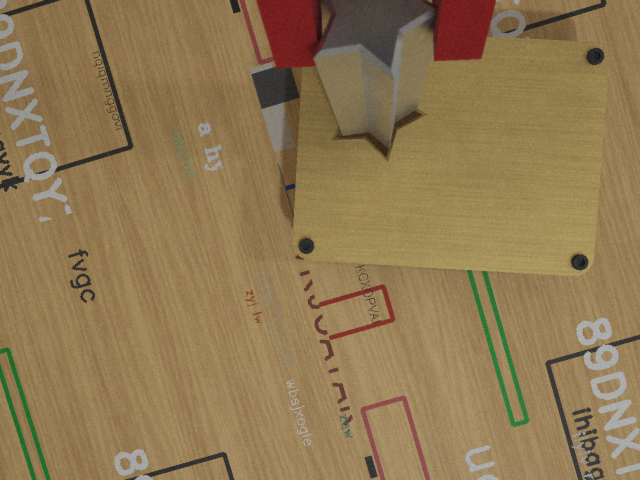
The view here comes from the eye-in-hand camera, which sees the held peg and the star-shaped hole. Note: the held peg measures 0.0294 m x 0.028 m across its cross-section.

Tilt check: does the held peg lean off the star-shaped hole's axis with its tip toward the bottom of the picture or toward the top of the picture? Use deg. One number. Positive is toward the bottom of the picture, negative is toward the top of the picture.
+2
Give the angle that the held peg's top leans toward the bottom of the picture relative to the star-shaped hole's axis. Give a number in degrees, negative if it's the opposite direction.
-2
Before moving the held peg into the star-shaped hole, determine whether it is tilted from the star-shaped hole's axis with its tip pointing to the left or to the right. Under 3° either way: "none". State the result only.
right
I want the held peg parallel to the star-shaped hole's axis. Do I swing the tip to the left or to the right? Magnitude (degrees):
left, 4°
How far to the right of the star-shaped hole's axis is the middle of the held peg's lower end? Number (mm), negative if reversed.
0
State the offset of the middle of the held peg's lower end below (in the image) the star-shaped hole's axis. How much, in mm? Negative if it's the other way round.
0
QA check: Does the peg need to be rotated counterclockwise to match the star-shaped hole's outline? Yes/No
No
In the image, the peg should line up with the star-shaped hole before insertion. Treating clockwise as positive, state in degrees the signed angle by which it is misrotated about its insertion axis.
-5°
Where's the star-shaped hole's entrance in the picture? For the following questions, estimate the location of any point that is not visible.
(374, 111)
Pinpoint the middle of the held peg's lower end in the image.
(375, 111)
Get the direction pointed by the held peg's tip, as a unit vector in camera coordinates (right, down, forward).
[0.09, 0.00, 1.00]
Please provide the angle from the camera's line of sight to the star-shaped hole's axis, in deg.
9°
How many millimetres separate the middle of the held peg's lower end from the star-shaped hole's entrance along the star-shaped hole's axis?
Unclear when looking along the axis: probably 0 to 18 mm. A look from the side would help.
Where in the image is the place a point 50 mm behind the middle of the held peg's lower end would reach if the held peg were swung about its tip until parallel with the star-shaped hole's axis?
(384, 85)
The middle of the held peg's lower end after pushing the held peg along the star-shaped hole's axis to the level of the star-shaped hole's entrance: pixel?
(375, 111)
